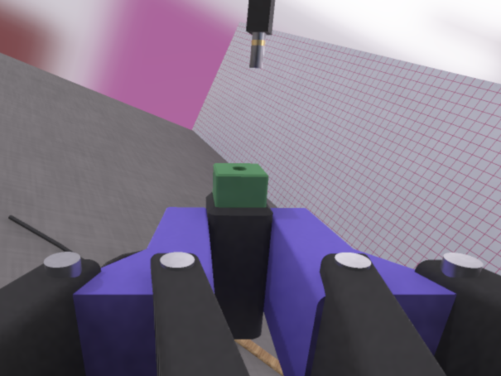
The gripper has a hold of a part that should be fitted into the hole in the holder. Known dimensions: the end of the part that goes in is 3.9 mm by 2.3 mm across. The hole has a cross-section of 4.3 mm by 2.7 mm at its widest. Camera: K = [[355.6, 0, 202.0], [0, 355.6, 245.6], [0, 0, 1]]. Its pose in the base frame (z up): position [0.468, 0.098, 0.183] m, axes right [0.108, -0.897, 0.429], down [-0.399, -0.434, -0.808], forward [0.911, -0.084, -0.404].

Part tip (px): (255, 68)
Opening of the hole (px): (239, 168)
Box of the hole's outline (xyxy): [232, 166, 246, 170]
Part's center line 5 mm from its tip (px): (258, 37)
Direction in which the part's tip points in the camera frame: [-0.04, 0.89, 0.45]
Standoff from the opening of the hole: 19 mm
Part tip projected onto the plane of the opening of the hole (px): (249, 168)
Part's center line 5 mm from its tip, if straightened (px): (257, 37)
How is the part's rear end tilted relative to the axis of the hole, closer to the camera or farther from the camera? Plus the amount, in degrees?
3 degrees closer
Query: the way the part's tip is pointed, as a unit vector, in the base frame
[0.05, -0.39, -0.92]
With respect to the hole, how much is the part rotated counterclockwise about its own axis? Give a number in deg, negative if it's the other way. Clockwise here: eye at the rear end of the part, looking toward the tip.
-16
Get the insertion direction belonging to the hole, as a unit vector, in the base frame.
[0.00, -0.42, -0.91]
